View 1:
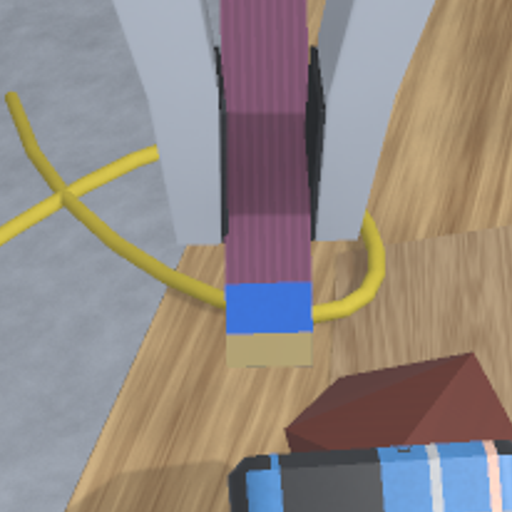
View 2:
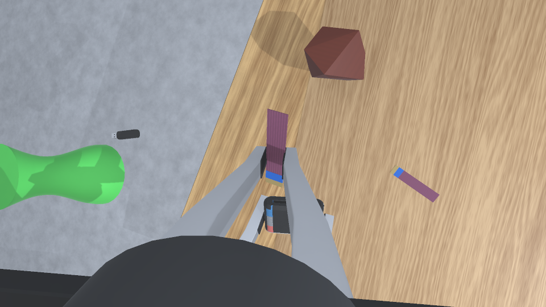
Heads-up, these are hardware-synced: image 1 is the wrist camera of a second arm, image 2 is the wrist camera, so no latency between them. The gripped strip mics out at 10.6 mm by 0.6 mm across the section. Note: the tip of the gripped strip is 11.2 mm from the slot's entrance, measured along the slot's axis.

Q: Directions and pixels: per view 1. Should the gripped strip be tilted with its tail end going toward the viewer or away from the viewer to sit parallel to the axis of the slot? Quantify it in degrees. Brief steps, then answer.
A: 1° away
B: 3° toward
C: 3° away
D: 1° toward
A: Tip at [269, 366]
30 mm back along its center line: [265, 114]
If it were straight, that would be at [249, 119]
The difference has a component of 4.4 px toward the viewer
At about 2.93 px/mm, that's 4.4 / 2.93 = 1.5 mm
Its tail end leans asin(1.5 / 30) = 3° that way, so its tip points away from the viewer
So: C

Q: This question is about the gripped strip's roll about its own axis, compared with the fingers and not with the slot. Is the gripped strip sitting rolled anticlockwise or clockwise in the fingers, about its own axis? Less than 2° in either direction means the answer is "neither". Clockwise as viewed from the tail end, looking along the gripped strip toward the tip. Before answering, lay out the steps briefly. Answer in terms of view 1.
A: Across its tip, its midline runs from [227, 367] to [312, 365]
Square in the fingers, that would run from [225, 366] to [313, 367]
So it's rolled about 18° clockwise
So: clockwise

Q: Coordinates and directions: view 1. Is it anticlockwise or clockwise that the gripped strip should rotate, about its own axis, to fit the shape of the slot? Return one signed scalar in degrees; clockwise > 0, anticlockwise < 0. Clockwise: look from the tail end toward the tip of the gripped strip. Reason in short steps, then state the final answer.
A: Across its tip, its midline runs from [227, 367] to [312, 365]
Matched to the slot, that would run from [225, 366] to [313, 367]
So it's rolled about 18° clockwise
So: -18

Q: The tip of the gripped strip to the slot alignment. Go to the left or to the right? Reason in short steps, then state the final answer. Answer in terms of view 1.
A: Tip at [269, 366], slot at [322, 453]
Gap along the axis ≈ 11.2 mm
Pushed straight in, it lands at [277, 458]
Its miss has a component of 45.1 px to the left
Scale that way ≈ 8.36 px/mm
Offset = 45.1 / 8.36 = 5.4 mm
So: right

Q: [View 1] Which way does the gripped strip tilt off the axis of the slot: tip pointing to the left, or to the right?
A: left

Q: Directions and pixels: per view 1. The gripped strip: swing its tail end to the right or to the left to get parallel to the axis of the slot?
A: left

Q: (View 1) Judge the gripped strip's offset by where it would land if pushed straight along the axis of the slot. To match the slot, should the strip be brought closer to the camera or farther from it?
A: Closer

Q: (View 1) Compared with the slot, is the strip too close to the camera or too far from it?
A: Too far
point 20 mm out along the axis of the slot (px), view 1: [308, 286]
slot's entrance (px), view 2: [282, 201]
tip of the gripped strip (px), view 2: [273, 184]
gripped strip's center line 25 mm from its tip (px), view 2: [275, 153]
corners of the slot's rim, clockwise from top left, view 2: [272, 200], [292, 201], [291, 203], [272, 202]
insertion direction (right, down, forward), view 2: [0.02, 0.76, 0.65]
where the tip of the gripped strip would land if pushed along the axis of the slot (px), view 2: [274, 197]

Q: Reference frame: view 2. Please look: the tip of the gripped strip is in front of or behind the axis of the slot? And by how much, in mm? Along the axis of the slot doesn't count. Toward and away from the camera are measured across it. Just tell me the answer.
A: 3.8 mm behind

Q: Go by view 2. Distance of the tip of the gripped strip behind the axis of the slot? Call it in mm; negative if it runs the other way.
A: +3.8
